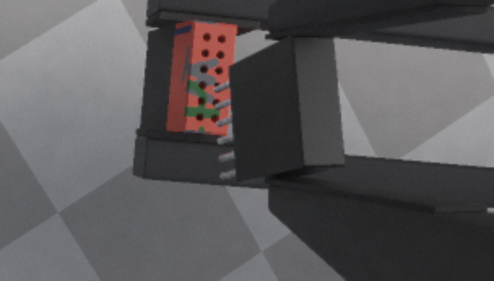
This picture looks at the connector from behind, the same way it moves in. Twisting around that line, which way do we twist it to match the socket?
Clockwise.

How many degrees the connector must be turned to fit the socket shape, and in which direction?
5° clockwise

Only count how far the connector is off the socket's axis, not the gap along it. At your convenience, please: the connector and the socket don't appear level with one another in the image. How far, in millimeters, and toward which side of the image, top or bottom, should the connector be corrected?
Toward the top, 8.3 mm

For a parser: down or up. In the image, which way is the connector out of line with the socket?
down

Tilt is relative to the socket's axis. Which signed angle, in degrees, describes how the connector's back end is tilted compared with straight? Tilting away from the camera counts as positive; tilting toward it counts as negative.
+4°

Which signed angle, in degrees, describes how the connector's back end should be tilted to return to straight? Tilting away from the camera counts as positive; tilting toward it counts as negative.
-4°

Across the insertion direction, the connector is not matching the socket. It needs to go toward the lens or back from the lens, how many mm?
Back from the lens, 1.7 mm.

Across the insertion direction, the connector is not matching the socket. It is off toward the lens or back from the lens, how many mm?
Toward the lens, 1.7 mm.

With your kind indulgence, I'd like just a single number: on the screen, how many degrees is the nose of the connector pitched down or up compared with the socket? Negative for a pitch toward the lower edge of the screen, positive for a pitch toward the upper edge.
-10°
